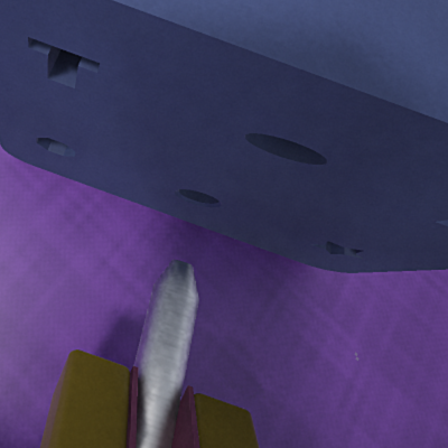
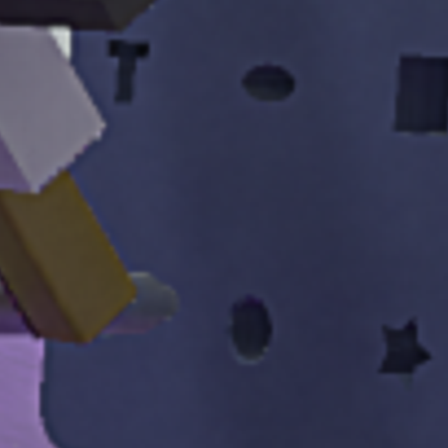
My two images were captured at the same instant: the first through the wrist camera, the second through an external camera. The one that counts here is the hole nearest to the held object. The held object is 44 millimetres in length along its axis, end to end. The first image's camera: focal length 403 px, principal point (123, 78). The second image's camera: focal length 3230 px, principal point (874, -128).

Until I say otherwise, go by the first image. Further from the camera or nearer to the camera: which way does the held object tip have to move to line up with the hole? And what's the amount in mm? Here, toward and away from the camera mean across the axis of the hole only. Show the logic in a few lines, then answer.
The first image: tip at (182, 262), hole at (197, 198)
The second image: tip at (169, 302), hole at (248, 329)
Let g be the gap along the axis, d the offset away from the first image's camera, and s the offset to the right in the first image
s ≈ -0.3 mm
In the first image it looks 12.3 mm out along the axis: 0.96 g + 0.27 d = 12.3
In the second image it looks -4.1 mm across the axis (down is positive): 0.99 d - 0.17 s = -4.1
Solving: g = 14.0 mm, d = -4.2 mm
So: further, 4.2 mm
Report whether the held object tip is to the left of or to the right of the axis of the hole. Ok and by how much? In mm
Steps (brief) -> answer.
Tip at (182, 262), hole at (197, 198)
Gap along the axis ≈ 13.9 mm
Pushed straight in, it lands at (197, 192)
Its miss has a component of 1.3 px to the left
Scale that way ≈ 4.85 px/mm
Offset = 1.3 / 4.85 = 0.3 mm
So: left, 0.3 mm
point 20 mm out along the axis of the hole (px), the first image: (176, 299)
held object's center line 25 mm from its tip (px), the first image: (147, 424)
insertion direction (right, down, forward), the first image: [0.30, -0.83, 0.48]
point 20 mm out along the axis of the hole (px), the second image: (140, 331)
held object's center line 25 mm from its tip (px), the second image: (27, 303)
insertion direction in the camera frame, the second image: [0.61, 0.10, 0.78]
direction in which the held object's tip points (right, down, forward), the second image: [0.61, 0.10, 0.78]
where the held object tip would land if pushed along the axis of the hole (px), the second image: (243, 302)
